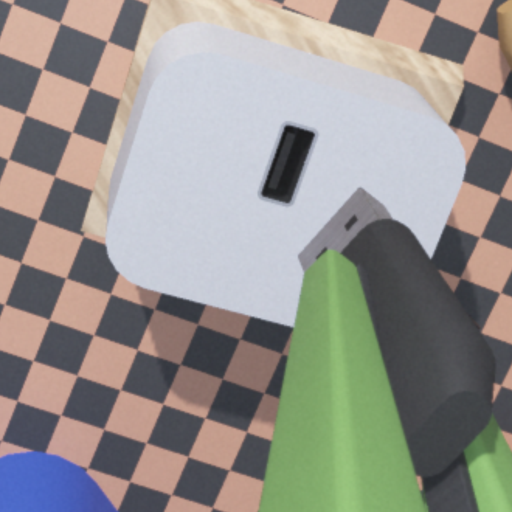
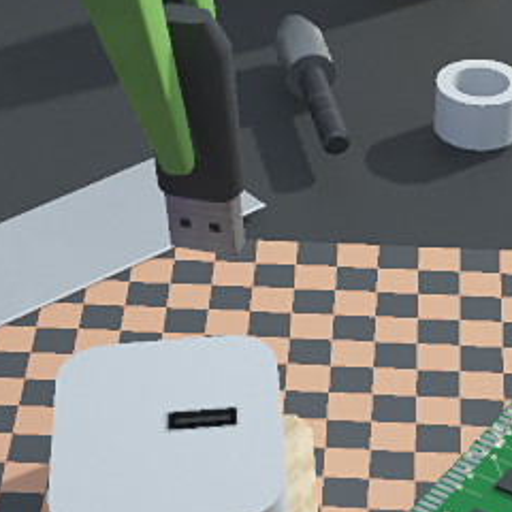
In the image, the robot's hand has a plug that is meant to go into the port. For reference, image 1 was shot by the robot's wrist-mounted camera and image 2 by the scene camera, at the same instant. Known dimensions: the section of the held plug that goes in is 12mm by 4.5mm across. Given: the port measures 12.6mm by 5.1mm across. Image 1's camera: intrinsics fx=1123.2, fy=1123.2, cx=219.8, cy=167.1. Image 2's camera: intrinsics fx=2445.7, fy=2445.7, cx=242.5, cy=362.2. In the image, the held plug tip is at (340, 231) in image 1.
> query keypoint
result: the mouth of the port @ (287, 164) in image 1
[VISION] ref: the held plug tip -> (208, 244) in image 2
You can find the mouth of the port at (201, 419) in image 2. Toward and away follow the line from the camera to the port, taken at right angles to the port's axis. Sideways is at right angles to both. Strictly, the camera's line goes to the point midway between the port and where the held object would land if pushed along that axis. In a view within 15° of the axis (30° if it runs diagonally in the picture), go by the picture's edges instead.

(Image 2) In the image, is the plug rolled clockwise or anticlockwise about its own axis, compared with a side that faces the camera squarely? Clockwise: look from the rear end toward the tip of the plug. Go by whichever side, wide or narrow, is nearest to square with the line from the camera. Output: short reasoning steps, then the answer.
Across its tip, its midline runs from (175, 239) to (241, 250)
Square to the camera, that would run from (172, 248) to (243, 240)
So it's rolled about 25° clockwise
Answer: clockwise

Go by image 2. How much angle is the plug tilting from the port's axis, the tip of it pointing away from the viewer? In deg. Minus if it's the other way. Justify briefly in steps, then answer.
If it were straight, the plug would be seen about 55° from end-on
It's seen about 54° from end-on
Its rear end leans 55 - 54 = 1° toward the viewer, so its tip points away from the viewer
Answer: 1

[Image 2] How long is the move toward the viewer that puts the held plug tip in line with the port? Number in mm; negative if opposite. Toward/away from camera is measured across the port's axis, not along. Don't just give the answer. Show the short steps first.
Image 2: tip at (208, 244), port at (201, 419)
Image 1: tip at (340, 231), port at (287, 164)
Let g be the gap along the axis, d the offset away from image 2's camera, and s the offset to the right in image 2
s ≈ 4.6 mm
In image 2 it looks 29.1 mm out along the axis: 0.78 g + 0.62 d = 29.1
In image 1 it looks 10.2 mm out along the axis: 0.35 g - 0.54 d - 0.76 s = 10.2
Solving: g = 37.9 mm, d = -0.8 mm
Answer: -0.8

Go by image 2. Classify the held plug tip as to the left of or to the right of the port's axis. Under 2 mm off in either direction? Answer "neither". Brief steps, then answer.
Tip at (208, 244), port at (201, 419)
Gap along the axis ≈ 37.8 mm
Pushed straight in, it lands at (227, 418)
Its miss has a component of 25.8 px to the right
Scale that way ≈ 5.6 px/mm
Offset = 25.8 / 5.6 = 4.6 mm
Answer: right

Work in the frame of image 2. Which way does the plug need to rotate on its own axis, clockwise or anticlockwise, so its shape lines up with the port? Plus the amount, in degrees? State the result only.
22° anticlockwise

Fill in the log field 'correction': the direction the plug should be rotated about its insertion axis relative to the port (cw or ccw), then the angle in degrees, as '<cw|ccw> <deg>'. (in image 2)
ccw 22
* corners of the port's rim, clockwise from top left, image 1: (285, 123), (315, 132), (289, 204), (259, 195)
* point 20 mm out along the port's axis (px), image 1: (305, 210)
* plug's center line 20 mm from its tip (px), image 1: (377, 303)
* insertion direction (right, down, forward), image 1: [-0.07, -0.33, 0.94]
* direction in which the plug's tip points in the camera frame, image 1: [-0.10, -0.34, 0.94]
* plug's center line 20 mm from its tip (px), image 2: (196, 147)
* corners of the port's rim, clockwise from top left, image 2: (167, 412), (236, 407), (237, 425), (166, 430)
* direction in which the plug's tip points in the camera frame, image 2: [0.08, 0.77, 0.63]
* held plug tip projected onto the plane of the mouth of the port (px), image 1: (299, 138)
